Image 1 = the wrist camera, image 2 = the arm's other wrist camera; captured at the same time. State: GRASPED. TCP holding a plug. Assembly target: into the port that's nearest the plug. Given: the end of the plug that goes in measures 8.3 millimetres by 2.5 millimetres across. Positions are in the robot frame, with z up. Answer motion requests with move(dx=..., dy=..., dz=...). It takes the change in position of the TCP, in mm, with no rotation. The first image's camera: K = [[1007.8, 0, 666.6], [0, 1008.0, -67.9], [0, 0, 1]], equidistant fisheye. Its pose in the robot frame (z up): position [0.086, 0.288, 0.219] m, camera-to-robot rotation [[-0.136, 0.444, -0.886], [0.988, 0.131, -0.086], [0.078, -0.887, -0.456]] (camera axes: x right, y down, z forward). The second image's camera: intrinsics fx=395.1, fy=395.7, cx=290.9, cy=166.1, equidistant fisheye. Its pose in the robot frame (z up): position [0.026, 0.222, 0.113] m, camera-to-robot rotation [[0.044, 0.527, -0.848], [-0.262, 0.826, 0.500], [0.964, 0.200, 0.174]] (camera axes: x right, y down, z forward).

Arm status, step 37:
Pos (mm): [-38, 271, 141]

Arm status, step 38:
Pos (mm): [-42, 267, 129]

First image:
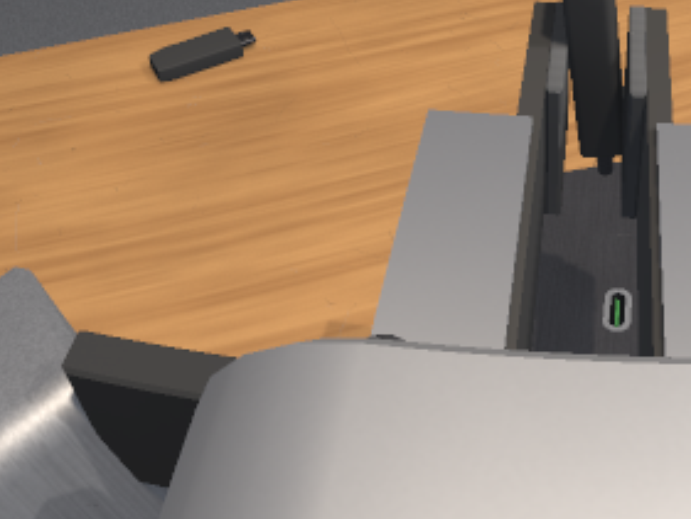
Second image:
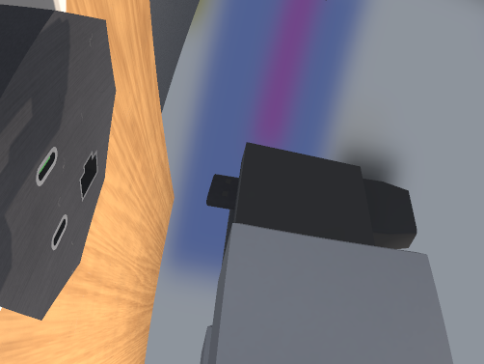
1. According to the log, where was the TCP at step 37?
[-38, 271, 141]

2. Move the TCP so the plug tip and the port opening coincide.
move(dx=-1, dy=4, dz=-37)

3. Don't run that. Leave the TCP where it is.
move(dx=0, dy=0, dz=0)
